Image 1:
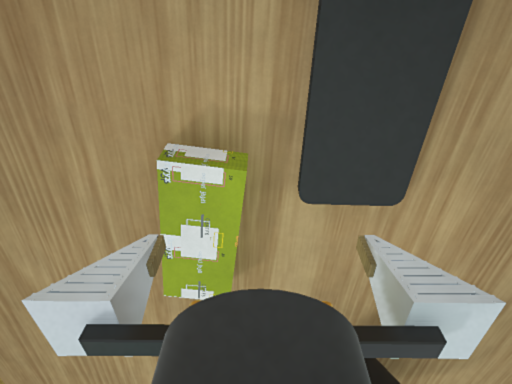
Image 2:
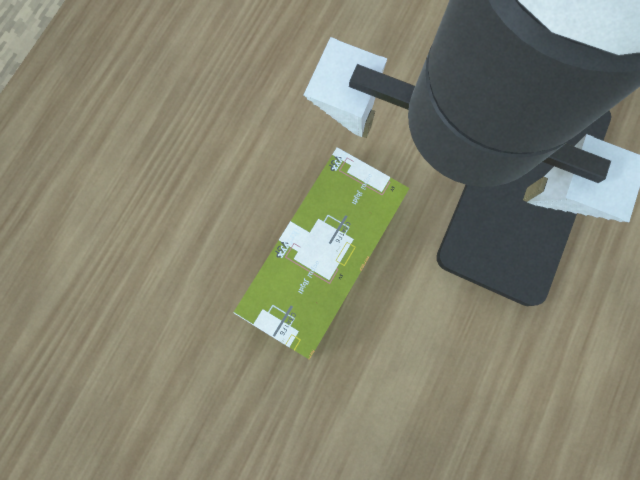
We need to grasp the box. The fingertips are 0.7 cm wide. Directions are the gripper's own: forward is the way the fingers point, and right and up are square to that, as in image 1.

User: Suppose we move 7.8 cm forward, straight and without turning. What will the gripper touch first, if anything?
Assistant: The box

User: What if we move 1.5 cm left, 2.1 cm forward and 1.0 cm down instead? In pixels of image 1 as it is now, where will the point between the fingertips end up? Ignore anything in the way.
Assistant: (232, 228)

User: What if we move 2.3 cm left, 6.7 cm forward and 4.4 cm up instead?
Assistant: (219, 97)

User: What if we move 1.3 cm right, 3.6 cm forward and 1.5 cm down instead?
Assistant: (283, 217)

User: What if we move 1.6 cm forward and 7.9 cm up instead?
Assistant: (259, 35)
